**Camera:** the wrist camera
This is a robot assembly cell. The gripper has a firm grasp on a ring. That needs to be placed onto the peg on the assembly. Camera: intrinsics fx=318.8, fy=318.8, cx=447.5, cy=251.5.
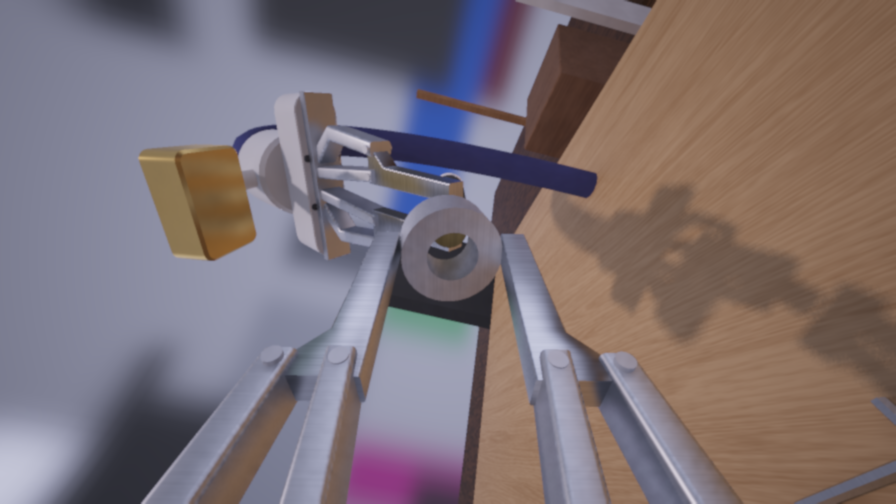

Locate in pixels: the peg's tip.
(448, 231)
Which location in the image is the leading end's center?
(445, 238)
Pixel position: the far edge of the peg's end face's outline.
(448, 247)
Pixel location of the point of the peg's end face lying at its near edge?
(449, 213)
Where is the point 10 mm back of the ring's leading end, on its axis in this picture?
(449, 248)
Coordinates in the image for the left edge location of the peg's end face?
(430, 230)
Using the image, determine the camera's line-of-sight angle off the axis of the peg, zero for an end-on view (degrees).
20 degrees
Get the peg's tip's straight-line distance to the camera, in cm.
13.7 cm
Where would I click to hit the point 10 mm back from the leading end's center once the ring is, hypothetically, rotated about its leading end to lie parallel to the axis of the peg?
(445, 247)
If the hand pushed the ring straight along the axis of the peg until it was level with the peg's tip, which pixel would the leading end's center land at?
(445, 235)
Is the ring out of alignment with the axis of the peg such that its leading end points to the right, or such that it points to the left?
left
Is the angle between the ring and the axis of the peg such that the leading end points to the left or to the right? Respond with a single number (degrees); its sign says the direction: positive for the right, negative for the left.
-9
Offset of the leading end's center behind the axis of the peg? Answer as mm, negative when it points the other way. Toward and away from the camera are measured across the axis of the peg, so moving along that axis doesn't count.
+2
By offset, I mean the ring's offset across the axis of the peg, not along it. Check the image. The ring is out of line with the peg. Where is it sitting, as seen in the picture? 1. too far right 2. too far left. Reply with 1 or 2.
2
